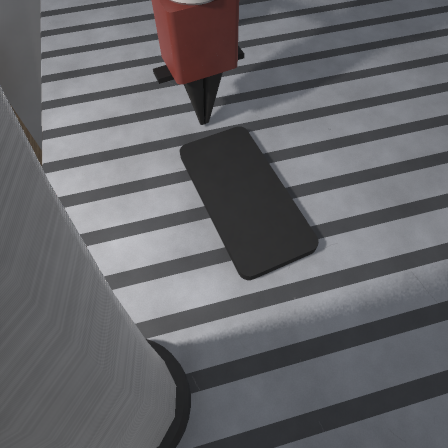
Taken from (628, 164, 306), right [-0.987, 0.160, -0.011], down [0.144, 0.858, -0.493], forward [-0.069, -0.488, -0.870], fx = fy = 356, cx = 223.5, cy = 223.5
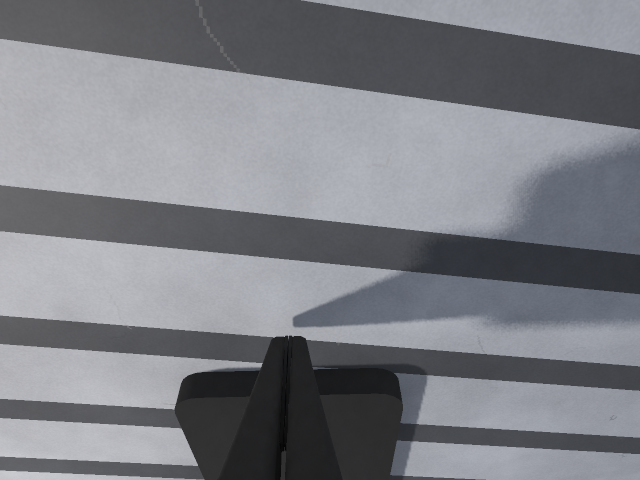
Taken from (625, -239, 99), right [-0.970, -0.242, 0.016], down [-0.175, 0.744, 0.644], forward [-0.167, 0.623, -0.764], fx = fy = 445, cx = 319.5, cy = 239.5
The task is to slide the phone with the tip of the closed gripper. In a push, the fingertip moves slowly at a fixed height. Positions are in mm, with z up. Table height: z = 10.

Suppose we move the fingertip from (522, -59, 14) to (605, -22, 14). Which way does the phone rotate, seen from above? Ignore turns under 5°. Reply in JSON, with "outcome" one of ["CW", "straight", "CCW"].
{"outcome": "CCW"}
